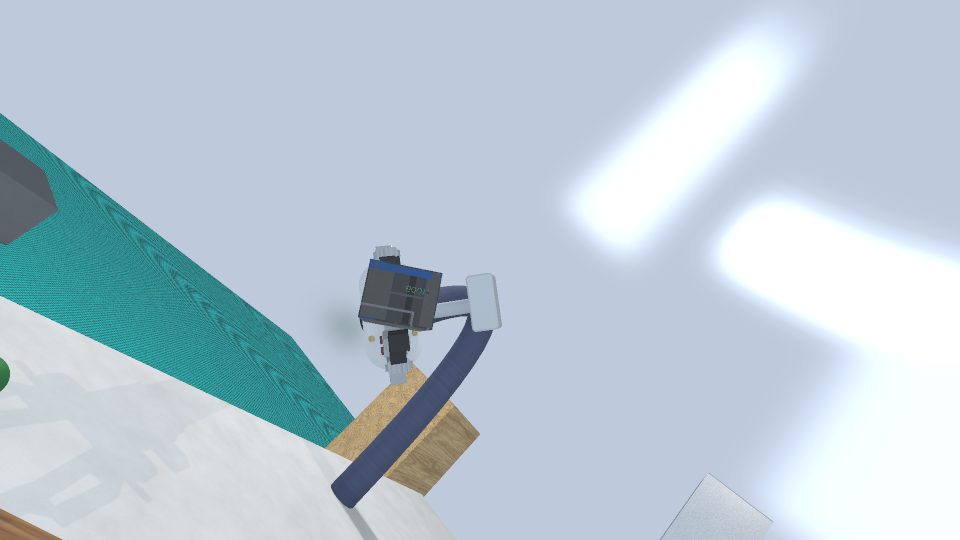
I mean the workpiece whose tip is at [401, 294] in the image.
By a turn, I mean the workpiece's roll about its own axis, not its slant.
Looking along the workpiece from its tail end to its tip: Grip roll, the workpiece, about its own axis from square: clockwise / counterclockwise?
Counterclockwise
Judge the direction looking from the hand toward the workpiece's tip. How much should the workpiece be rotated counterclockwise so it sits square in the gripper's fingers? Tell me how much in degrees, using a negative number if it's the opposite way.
-18
